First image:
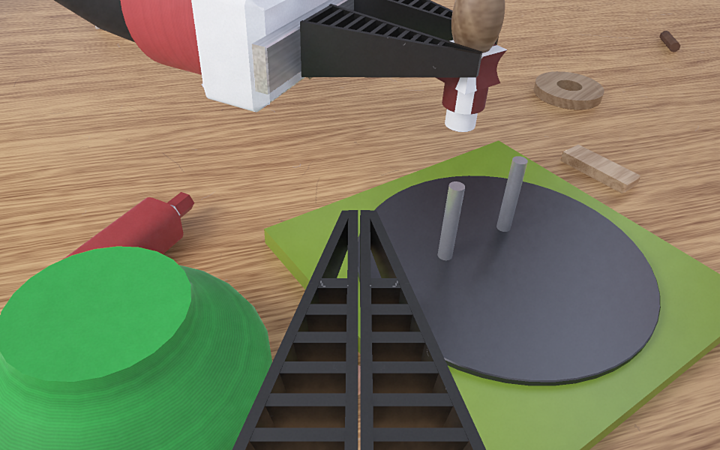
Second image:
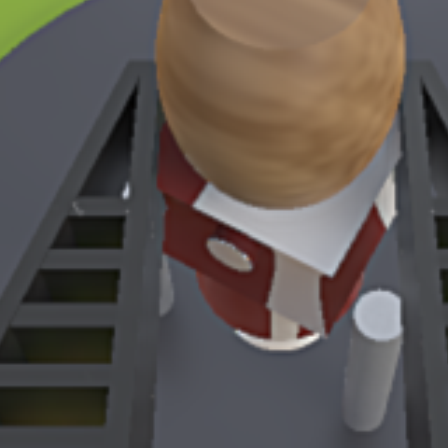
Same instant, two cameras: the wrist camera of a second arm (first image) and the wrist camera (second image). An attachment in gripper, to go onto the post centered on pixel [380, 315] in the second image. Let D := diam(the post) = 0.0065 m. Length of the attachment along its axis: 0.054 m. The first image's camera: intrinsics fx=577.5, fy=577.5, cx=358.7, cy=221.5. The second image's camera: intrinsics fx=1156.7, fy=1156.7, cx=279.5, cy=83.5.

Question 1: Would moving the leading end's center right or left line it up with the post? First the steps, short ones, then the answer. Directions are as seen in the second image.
Leading end at (280, 296), post at (380, 315)
Gap along the axis ≈ 20.2 mm
Pushed straight on, it lands at (280, 362)
Its miss has a component of 95.4 px left
Scale that way ≈ 8.3 px/mm
Offset = 95.4 / 8.3 = 11.5 mm
Final answer: Right

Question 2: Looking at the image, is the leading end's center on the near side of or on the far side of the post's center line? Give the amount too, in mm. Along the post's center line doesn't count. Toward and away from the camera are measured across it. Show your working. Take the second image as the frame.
The second image: leading end at (280, 296), post at (380, 315)
The first image: leading end at (459, 124), post at (457, 186)
Let g be the gap along the axis, d the offset away from the second image's camera, and s the offset to the right in the second image
s ≈ -11.5 mm
In the second image it looks -0.3 mm out along the axis: 0.38 g + 0.92 d + 0.1 s = -0.3
In the first image it looks 24.2 mm out along the axis: 0.83 g - 0.19 d - 0.52 s = 24.2
Solving: g = 20.2 mm, d = -7.4 mm
Final answer: Near side, 7.4 mm
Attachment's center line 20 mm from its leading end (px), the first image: (467, 78)
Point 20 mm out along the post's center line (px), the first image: (464, 143)
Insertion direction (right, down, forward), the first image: [-0.04, 0.78, 0.62]
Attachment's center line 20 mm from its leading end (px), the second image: (280, 209)
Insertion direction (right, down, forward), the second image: [0.00, 0.55, 0.84]
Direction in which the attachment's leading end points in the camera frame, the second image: [0.00, 0.55, 0.84]
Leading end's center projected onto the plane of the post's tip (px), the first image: (452, 167)
